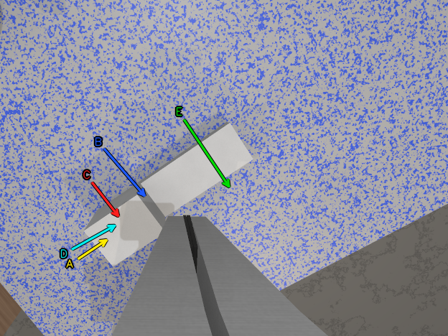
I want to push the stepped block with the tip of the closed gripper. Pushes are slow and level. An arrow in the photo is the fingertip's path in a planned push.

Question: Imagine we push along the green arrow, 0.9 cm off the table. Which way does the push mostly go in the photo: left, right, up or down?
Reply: down

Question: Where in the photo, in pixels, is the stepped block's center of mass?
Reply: [151, 202]

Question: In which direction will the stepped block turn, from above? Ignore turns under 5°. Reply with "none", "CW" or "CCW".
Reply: CW
